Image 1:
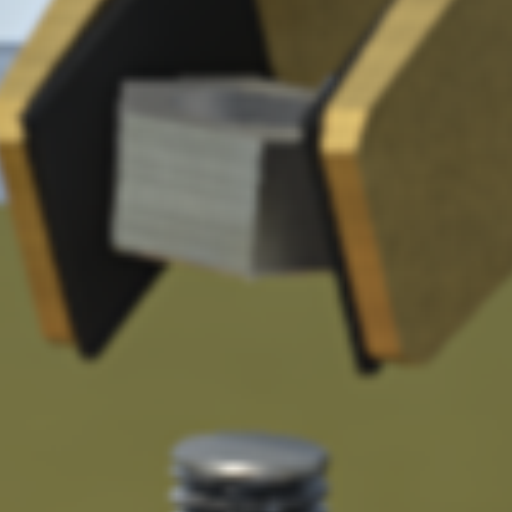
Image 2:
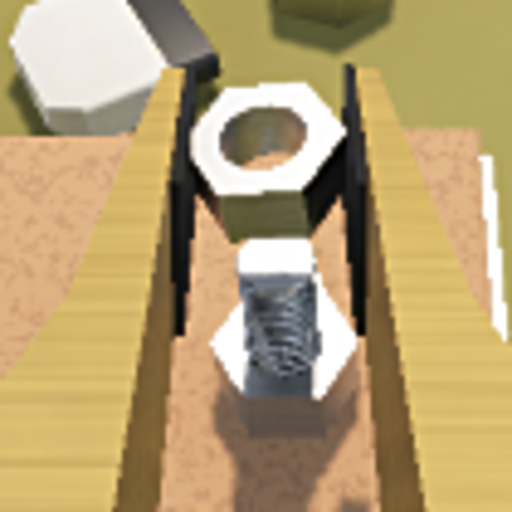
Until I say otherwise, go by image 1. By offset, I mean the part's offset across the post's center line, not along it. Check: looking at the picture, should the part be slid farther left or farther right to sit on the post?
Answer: Farther right
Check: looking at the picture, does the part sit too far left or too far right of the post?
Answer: Too far left
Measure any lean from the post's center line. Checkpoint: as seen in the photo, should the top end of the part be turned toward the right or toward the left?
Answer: left
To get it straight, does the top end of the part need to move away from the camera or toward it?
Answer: Away
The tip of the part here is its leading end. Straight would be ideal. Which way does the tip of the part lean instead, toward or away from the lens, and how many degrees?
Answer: Away from the lens, 2°
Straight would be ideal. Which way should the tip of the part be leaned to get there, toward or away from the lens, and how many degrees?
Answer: Toward the lens, 2°
